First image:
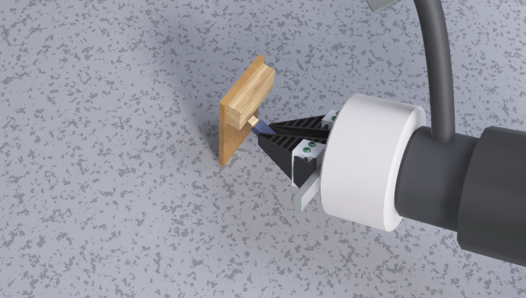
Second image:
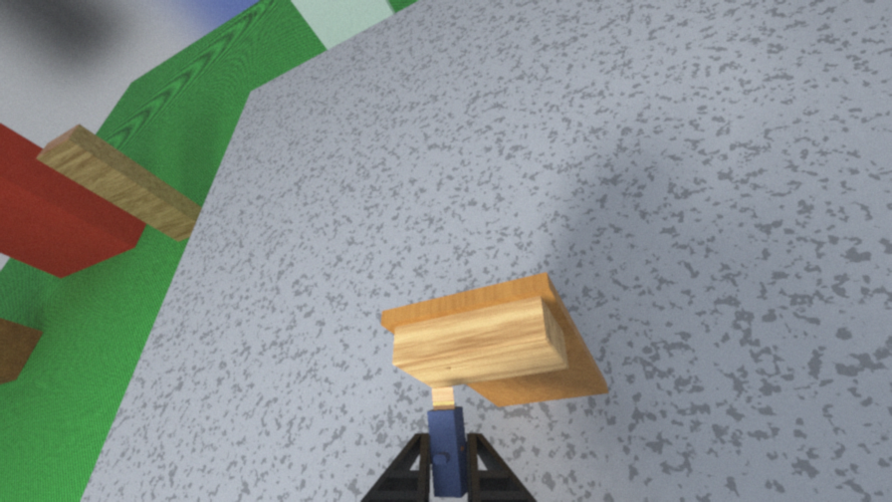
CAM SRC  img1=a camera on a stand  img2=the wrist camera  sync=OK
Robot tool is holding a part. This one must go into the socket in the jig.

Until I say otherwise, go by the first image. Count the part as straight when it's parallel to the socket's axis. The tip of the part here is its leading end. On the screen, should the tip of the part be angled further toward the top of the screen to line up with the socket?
No

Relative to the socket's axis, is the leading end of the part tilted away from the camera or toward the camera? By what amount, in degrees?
toward, 17.6°

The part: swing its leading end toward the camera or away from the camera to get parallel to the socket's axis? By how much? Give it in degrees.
away, 17.6°

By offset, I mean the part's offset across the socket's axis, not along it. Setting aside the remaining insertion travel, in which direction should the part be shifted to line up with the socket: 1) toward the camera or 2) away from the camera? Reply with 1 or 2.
1
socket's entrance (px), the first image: (253, 104)
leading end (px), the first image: (250, 118)
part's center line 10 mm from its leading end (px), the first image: (260, 128)
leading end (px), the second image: (443, 387)
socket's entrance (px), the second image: (457, 367)
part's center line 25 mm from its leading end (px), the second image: (451, 480)
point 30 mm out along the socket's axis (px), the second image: (459, 489)
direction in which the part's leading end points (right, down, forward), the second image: [-0.10, -0.97, 0.22]
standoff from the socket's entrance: 2.9 mm
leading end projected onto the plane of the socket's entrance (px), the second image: (443, 377)
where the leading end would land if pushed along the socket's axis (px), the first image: (246, 116)

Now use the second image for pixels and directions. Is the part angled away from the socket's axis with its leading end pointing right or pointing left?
left

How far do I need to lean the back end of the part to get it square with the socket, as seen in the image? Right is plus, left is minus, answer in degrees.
-5.4°

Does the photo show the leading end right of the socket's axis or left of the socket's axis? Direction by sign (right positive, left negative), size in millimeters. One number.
-4.2

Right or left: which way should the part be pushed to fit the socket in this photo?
It should be pushed to the right.
